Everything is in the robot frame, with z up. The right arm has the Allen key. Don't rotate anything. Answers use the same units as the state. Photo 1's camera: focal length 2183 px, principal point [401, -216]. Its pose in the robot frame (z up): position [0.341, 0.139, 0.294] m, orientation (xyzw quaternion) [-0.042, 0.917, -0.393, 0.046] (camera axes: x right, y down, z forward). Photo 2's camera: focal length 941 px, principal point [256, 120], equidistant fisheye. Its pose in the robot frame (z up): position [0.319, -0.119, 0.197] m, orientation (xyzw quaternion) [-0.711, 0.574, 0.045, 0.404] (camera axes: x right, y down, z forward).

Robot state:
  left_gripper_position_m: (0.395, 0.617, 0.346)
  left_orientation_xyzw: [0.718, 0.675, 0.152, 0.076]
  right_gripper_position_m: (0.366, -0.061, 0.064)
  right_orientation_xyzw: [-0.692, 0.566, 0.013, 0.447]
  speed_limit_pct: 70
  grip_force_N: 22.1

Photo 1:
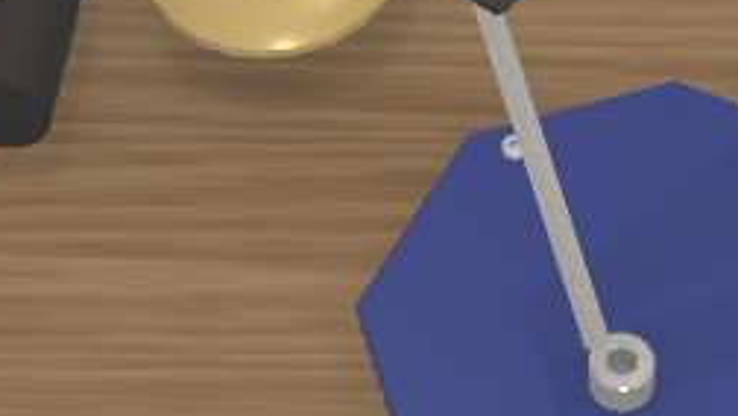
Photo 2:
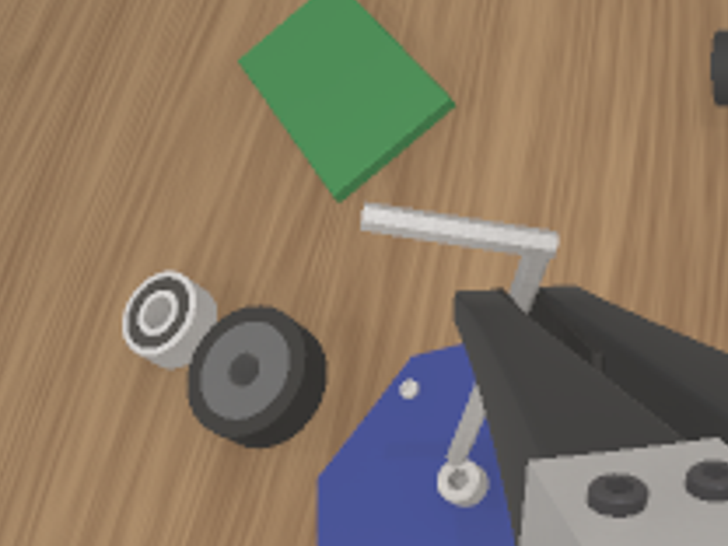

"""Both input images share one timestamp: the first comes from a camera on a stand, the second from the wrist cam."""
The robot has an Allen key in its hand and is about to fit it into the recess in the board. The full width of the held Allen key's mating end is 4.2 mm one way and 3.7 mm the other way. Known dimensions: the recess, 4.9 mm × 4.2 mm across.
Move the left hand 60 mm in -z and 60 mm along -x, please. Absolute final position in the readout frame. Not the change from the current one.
(0.335, 0.617, 0.286)

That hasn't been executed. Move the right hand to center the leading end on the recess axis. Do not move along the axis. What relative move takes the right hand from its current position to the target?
(-0.004, 0.000, 0.000)
